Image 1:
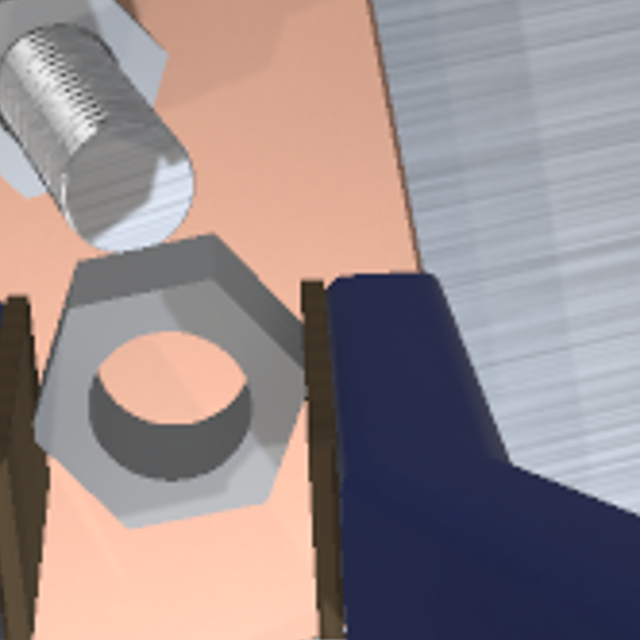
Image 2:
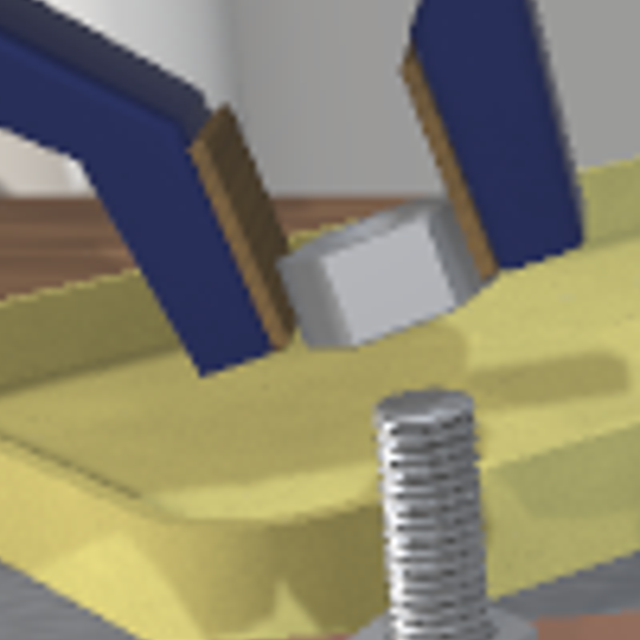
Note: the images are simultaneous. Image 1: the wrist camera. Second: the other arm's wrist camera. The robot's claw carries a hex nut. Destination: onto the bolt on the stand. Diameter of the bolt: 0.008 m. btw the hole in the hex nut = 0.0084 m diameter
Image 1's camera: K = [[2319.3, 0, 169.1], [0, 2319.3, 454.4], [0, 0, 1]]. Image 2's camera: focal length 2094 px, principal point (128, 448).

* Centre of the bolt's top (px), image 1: (129, 190)
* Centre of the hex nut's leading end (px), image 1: (173, 354)
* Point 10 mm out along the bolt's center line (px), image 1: (175, 255)
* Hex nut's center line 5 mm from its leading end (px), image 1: (170, 393)
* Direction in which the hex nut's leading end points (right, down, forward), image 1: [0.03, -0.44, 0.90]
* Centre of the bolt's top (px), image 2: (423, 401)
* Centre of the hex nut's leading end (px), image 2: (403, 315)
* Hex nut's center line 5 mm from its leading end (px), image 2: (379, 250)
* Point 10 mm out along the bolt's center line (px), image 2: (413, 273)
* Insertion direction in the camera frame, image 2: [0.11, 0.95, 0.28]
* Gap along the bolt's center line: 8.4 mm
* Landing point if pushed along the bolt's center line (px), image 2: (412, 426)
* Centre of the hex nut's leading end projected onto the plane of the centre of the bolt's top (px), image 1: (135, 295)
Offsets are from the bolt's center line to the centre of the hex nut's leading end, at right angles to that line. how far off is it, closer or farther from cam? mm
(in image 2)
closer, 6.3 mm
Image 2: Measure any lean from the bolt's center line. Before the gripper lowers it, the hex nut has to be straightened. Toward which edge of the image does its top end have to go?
Right
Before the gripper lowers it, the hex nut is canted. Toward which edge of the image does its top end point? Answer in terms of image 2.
Left
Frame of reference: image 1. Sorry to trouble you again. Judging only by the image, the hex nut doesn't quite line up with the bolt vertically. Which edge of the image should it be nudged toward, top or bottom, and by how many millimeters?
Top, 6.3 mm
